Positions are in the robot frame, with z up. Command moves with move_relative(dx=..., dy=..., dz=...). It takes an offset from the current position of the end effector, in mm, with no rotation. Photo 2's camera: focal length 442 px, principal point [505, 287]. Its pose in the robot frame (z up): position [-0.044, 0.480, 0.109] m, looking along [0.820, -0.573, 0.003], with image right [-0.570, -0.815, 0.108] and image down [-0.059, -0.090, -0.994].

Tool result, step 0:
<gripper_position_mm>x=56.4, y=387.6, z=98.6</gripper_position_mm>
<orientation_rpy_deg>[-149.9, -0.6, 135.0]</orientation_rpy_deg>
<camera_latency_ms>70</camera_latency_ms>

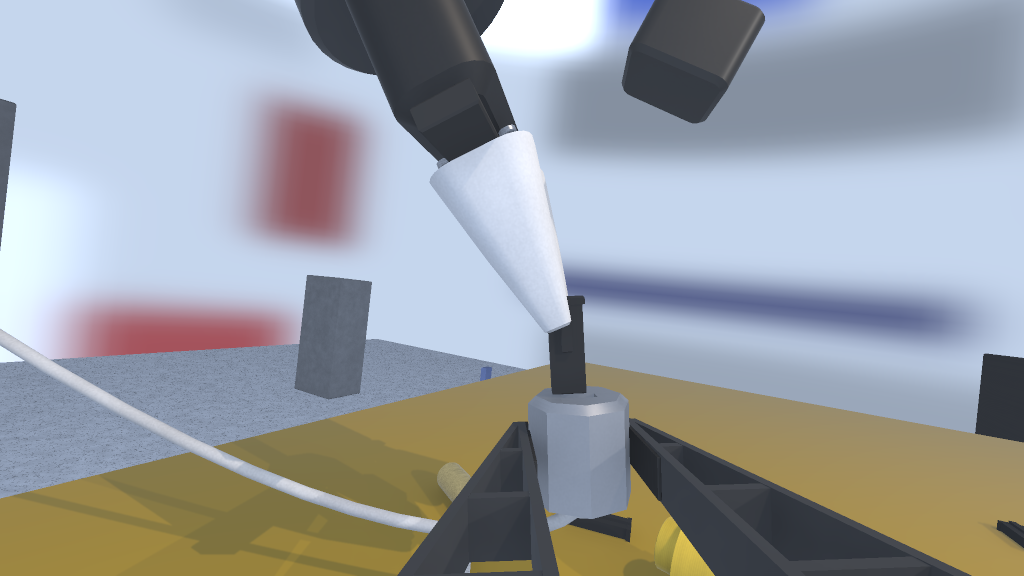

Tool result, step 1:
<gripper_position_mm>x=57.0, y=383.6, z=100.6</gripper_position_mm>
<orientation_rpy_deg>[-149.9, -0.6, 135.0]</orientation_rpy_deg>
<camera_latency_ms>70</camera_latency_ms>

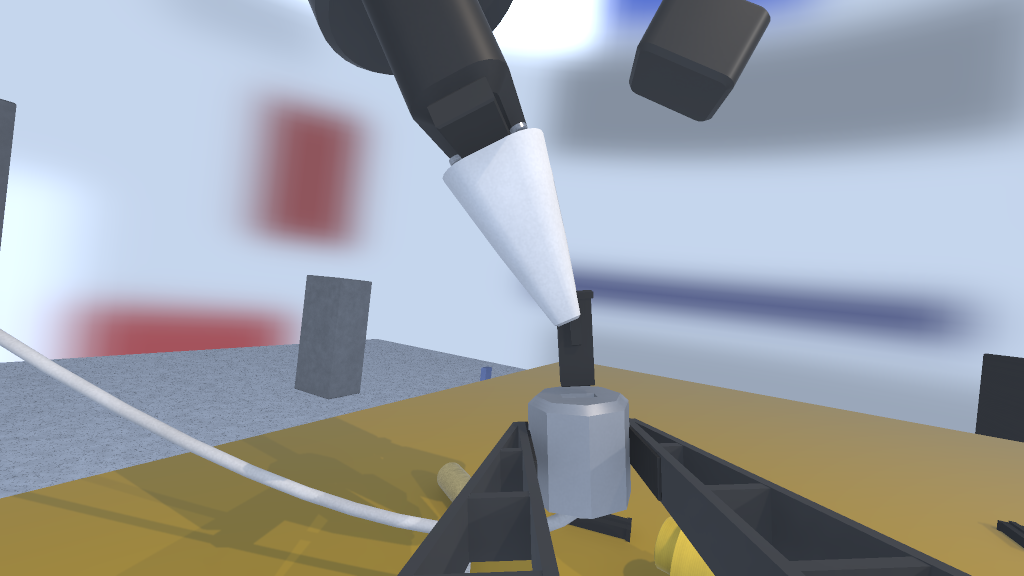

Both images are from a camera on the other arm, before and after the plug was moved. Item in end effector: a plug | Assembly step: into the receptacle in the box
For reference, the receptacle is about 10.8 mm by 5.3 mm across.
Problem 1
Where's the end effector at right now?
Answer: x=57.0, y=383.6, z=100.6

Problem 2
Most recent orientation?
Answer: [-149.9, -0.6, 135.0]
